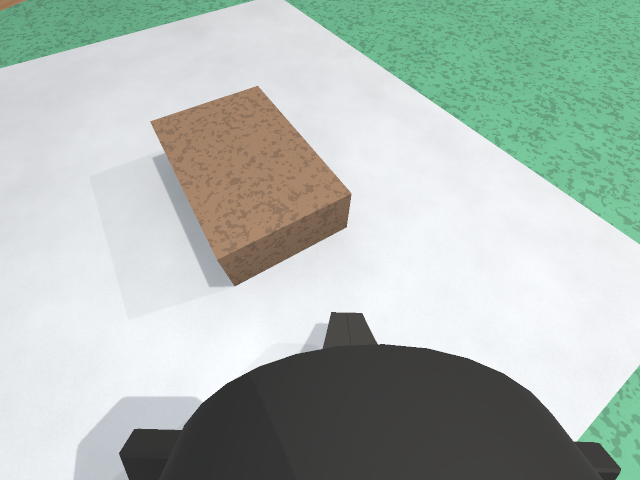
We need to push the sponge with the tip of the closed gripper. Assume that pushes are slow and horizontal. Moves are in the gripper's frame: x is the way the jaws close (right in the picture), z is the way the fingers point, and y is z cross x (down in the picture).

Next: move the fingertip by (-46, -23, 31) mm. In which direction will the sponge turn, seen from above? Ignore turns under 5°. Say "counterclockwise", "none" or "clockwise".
clockwise

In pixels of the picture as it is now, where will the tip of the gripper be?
(248, 235)

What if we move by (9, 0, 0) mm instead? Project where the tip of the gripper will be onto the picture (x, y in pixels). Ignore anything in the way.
(368, 318)

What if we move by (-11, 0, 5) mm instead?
(318, 309)

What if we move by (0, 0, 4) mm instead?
(345, 311)
